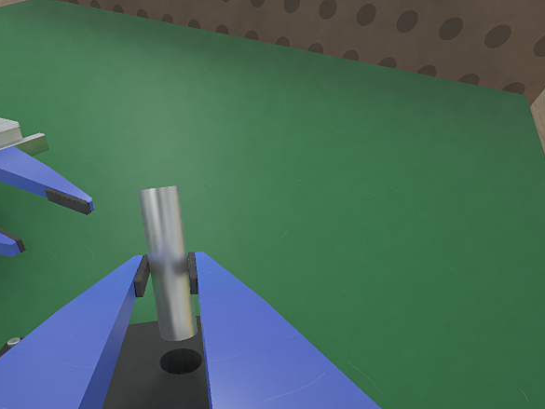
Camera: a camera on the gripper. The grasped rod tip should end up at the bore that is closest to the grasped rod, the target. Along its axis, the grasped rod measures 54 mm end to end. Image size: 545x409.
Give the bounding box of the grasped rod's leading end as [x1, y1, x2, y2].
[160, 325, 197, 341]
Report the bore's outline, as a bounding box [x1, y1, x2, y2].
[159, 348, 202, 374]
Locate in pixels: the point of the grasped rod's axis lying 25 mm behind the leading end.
(169,269)
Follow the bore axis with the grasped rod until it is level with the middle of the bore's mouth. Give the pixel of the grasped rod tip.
(181,360)
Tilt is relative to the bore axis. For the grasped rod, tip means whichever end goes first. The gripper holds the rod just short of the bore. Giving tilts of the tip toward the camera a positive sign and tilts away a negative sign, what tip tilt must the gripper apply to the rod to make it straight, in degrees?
-7.5°
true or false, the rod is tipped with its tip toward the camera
true
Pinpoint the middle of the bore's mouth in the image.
(180,360)
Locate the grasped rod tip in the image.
(179,332)
